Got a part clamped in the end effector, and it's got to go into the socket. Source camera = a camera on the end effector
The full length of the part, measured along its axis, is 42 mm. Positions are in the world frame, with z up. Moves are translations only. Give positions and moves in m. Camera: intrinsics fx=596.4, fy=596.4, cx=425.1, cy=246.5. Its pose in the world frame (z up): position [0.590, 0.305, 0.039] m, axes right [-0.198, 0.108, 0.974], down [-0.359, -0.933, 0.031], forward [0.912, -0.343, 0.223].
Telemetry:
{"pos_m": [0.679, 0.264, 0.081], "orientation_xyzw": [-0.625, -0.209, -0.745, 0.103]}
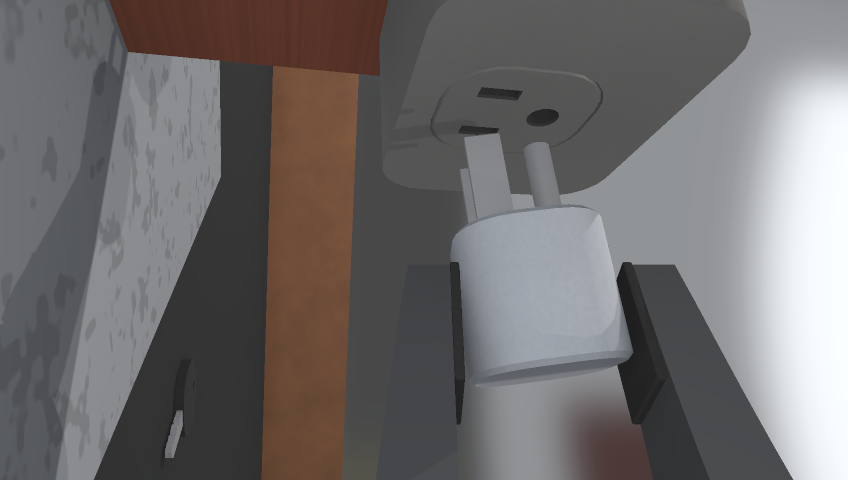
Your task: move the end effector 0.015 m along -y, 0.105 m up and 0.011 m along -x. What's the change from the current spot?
[-0.011, -0.015, 0.105]

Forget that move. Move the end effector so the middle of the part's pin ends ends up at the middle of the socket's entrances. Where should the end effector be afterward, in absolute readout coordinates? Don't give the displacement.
[0.683, 0.270, 0.083]
